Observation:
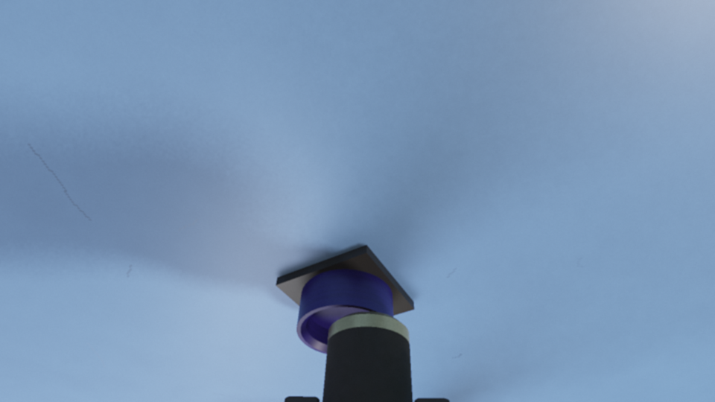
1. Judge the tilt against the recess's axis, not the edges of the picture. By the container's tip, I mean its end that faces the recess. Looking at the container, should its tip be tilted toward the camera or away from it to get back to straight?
away
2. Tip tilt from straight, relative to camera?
3° toward the camera.
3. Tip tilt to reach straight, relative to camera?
3° away from the camera.
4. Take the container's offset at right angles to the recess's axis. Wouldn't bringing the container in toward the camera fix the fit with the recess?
No
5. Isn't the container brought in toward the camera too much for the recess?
Yes
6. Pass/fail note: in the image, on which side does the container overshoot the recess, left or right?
Right
